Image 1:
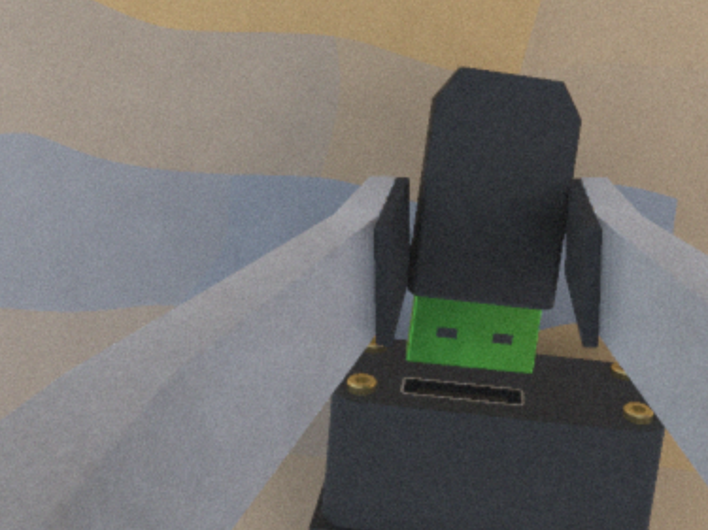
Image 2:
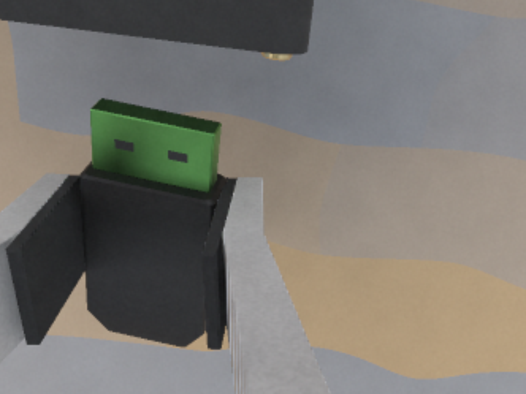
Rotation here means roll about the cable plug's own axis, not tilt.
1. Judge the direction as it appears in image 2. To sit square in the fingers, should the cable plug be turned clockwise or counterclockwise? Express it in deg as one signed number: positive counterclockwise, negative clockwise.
8
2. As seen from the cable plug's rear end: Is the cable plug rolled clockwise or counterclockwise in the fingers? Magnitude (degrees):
counterclockwise, 8 degrees
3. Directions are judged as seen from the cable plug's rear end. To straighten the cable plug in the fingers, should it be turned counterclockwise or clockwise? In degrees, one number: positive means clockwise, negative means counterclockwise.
8
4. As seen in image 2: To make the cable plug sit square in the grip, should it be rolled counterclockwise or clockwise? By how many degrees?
counterclockwise, 8 degrees
